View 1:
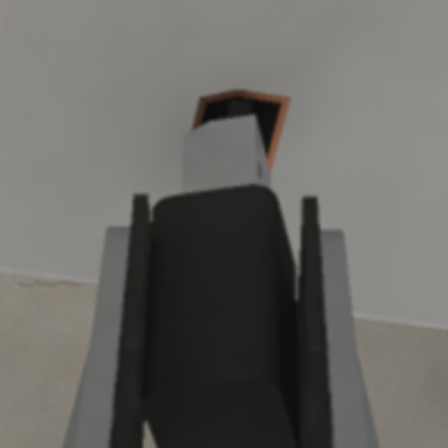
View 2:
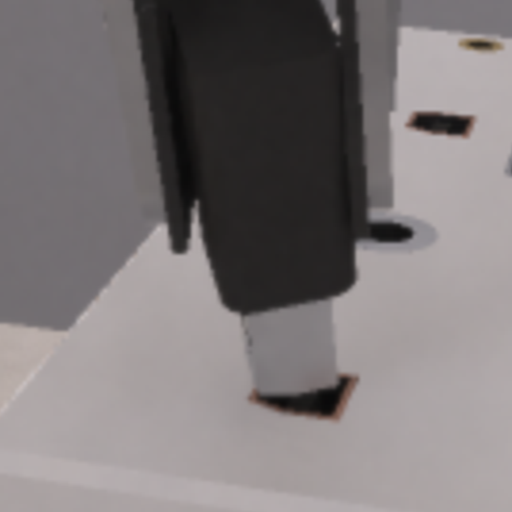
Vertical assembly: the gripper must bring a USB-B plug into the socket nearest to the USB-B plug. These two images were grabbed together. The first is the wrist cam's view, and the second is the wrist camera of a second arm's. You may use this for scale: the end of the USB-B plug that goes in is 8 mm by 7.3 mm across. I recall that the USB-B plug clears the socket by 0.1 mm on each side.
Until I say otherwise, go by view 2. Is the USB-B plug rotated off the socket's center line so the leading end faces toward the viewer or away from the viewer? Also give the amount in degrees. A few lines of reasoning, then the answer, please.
If it were straight, the USB-B plug would be seen about 64° from end-on
It's seen about 49° from end-on
Its back end leans 64 - 49 = 15° toward the viewer, so its leading end points away from the viewer
Answer: 15° away
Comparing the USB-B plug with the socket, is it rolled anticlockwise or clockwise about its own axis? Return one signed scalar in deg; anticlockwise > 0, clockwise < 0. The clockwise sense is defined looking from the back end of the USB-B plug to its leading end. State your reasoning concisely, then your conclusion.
Across its leading end, its midline runs from [251, 375] to [328, 359]
Matched to the socket, that would run from [252, 364] to [328, 371]
So it's rolled about 25° anticlockwise
Answer: 25
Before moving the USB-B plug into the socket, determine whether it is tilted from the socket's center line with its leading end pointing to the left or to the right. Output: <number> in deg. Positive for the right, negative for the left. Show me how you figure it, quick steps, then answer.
Leading end at [290, 367]
30 mm back along its center line: [257, 77]
If it were straight, that would be at [304, 36]
The difference has a component of 44.1 px to the left
At about 12.4 px/mm, that's 44.1 / 12.4 = 3.6 mm
Its back end leans asin(3.6 / 30) = 7° that way, so its leading end points to the right
Answer: 7
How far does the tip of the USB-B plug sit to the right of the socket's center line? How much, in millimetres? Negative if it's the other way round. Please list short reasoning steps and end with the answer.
Leading end at [290, 367], socket at [302, 391]
Gap along the axis ≈ 2.5 mm
Pushed straight in, it lands at [289, 392]
Its miss has a component of 13.4 px to the left
Scale that way ≈ 10.74 px/mm
Offset = 13.4 / 10.74 = 1.2 mm
Answer: -1.2
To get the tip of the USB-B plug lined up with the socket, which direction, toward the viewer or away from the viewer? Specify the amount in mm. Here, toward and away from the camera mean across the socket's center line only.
0.3 mm away
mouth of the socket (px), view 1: [236, 133]
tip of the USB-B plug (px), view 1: [226, 148]
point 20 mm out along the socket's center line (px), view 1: [263, 236]
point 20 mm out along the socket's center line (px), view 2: [312, 183]
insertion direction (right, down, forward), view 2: [-0.05, 0.85, 0.52]
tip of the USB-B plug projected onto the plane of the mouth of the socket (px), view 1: [223, 136]
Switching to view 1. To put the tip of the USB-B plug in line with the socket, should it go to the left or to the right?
right
